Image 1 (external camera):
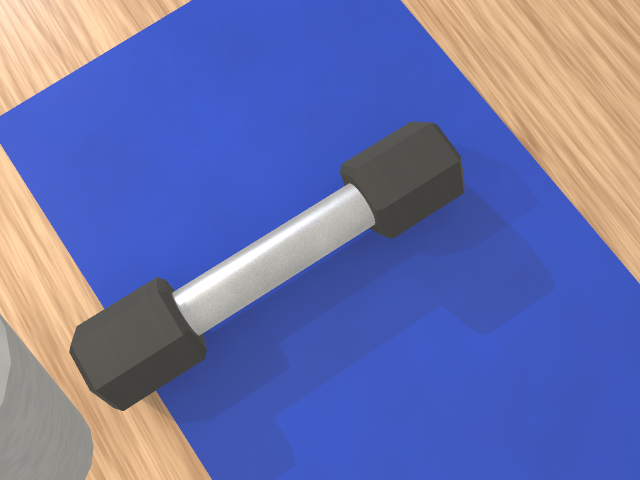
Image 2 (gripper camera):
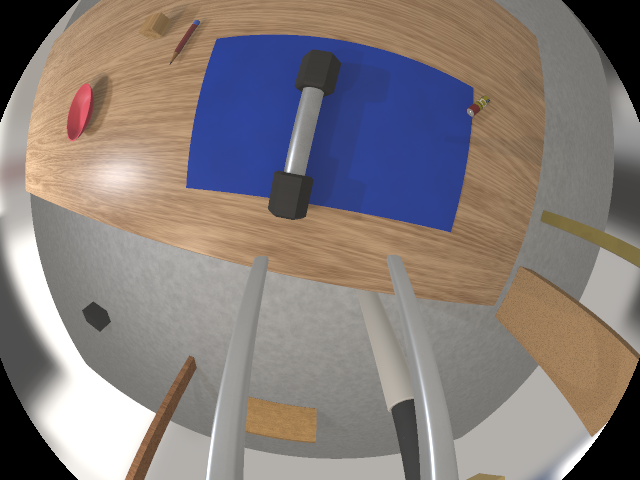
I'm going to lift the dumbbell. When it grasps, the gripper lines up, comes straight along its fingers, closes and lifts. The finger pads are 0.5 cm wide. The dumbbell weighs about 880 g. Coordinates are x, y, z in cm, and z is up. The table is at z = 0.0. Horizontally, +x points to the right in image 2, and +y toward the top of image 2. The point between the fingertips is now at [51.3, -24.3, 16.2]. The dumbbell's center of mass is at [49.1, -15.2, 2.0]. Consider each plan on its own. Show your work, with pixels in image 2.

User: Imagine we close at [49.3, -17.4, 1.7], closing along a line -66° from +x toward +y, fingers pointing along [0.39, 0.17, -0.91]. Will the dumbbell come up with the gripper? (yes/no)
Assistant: Open fingertips: [294, 126] and [316, 173]
Their height above the table: 1.7 cm
Way in: a finger hits the dumbbell at [294, 125].
Answer: no

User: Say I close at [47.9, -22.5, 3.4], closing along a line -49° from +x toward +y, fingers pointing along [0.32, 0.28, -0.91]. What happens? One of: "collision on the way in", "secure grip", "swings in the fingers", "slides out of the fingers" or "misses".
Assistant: Open fingertips: [273, 175] and [311, 216]
Their height above the table: 3.4 cm
Way in: clear.
The fingers overlap it by 0.7 cm from their tips.
They meet a corner or a slope.
That's too steep for friction to hold.
Answer: slides out of the fingers

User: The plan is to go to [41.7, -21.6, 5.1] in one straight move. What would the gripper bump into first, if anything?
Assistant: Path of the gripper's tip: [328, 258] to [231, 191]
Height above the table: 16.2 cm to 5.1 cm
Nothing is in the way.
Answer: Nothing

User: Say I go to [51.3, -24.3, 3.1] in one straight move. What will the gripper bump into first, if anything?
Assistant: Path of the gripper's tip: [328, 258] to [323, 211]
Height above the table: 16.2 cm to 3.1 cm
After 12.2 cm, a finger hits the dumbbell at [291, 215].
Answer: The dumbbell
